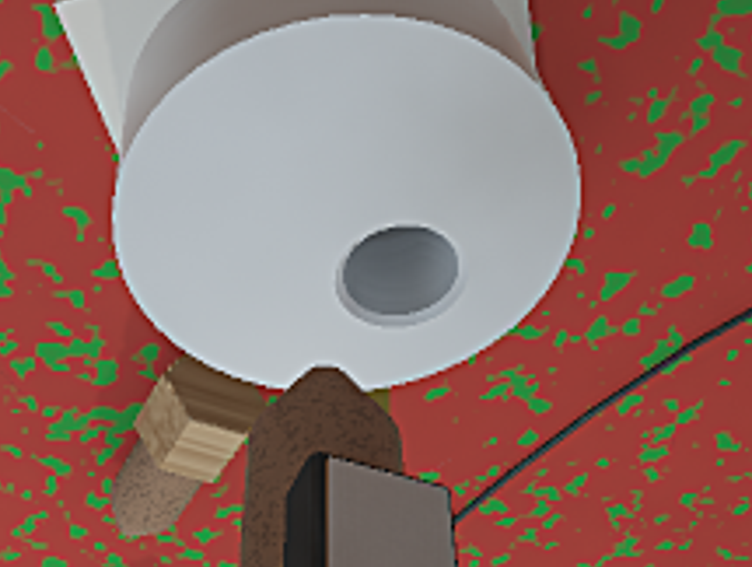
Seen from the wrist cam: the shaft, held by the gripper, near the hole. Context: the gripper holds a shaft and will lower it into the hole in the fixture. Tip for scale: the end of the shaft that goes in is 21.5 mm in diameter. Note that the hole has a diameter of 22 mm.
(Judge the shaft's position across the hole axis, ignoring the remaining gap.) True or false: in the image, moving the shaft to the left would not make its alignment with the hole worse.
False

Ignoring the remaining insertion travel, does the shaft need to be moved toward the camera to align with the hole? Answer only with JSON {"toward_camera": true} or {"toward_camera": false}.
{"toward_camera": false}

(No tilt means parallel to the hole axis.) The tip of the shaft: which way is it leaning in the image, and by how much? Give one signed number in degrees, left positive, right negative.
-4.9°
